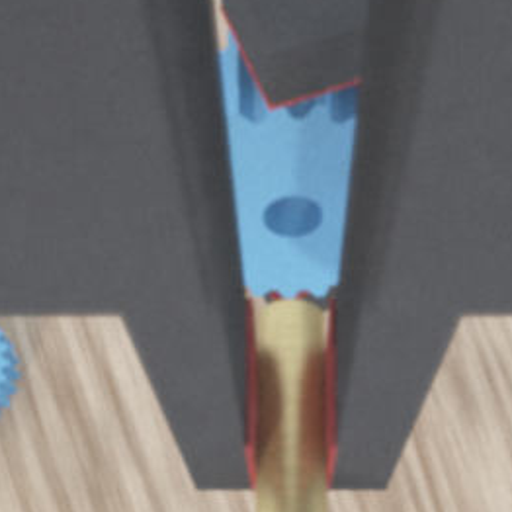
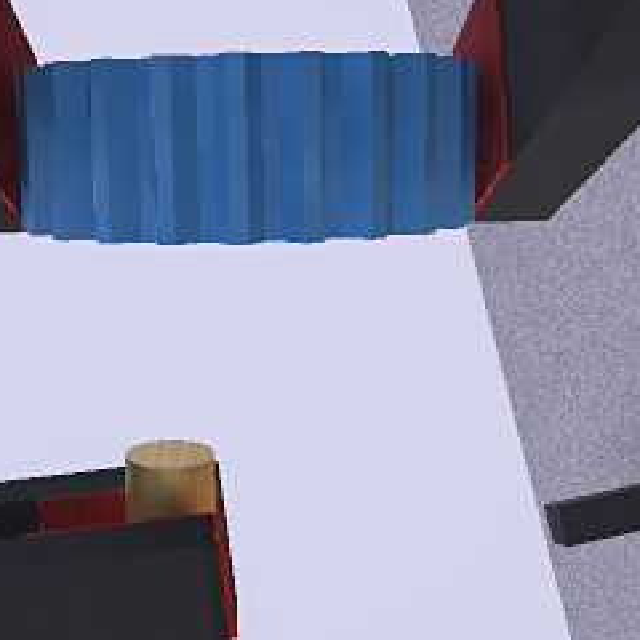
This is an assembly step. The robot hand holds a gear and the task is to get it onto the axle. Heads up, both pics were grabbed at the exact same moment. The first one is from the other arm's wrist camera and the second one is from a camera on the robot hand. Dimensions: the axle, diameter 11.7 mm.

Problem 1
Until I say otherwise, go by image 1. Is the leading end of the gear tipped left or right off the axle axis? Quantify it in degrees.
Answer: Right, 1.6°
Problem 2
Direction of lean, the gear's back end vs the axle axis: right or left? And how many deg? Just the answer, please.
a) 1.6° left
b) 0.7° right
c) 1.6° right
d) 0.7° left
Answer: a
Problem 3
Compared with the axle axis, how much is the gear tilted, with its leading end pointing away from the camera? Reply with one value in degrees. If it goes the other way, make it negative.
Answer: 1.4
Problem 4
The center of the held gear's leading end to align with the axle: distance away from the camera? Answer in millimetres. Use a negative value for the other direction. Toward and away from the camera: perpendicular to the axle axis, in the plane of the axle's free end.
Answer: -10
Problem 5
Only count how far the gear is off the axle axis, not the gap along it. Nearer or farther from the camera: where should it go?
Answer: nearer
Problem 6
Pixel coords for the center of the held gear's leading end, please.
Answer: (292, 217)
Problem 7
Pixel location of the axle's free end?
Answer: (291, 319)
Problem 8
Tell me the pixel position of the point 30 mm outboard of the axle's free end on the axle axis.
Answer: (291, 180)
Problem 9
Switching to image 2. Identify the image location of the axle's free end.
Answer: (170, 453)
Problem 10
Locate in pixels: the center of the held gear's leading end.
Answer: (248, 222)
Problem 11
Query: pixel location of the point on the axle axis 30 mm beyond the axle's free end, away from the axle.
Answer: (167, 224)
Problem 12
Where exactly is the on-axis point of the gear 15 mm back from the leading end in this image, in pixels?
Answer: (245, 100)
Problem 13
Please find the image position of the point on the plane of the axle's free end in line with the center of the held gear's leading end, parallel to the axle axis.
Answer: (247, 454)
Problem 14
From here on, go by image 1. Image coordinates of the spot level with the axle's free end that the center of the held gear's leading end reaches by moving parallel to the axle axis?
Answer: (293, 350)
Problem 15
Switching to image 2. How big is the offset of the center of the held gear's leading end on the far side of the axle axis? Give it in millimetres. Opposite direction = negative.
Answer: -1
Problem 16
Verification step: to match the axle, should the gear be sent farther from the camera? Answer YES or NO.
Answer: YES
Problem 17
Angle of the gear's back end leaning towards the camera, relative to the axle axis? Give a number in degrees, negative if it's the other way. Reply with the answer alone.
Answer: -1.7
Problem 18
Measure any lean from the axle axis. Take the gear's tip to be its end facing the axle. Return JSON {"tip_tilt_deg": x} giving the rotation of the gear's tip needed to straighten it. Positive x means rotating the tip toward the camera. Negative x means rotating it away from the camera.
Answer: {"tip_tilt_deg": -1.7}
